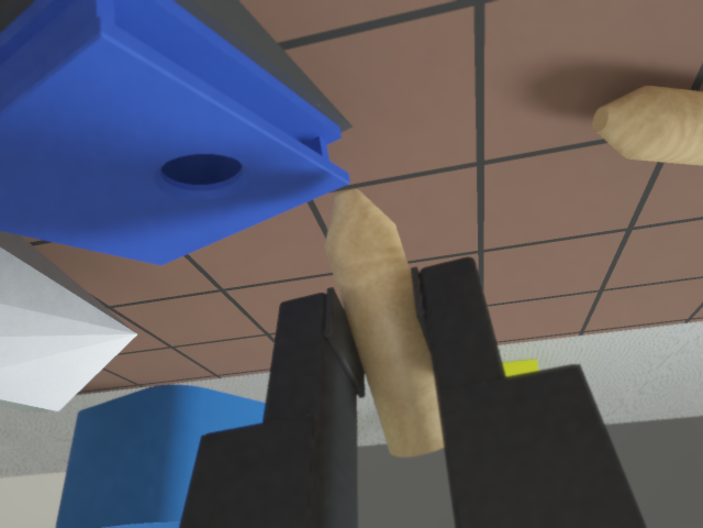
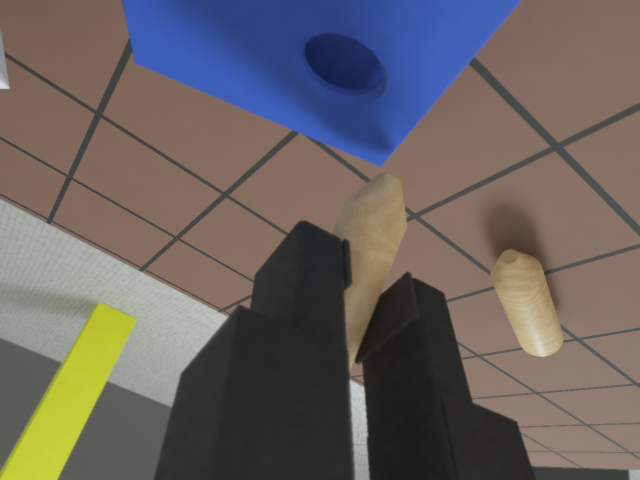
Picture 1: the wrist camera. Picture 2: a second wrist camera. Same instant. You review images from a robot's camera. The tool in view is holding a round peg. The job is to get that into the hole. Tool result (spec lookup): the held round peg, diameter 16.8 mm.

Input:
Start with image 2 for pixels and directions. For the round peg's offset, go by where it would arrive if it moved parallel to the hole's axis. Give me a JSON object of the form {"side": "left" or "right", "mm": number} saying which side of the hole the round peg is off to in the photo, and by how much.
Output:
{"side": "right", "mm": 18.5}

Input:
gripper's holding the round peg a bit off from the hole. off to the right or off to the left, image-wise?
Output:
to the right

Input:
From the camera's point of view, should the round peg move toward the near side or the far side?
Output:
Toward the near side.

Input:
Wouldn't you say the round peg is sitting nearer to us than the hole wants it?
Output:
No

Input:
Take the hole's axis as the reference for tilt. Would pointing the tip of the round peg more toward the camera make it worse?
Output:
Yes

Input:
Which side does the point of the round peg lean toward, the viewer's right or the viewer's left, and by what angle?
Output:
The viewer's right, 3°
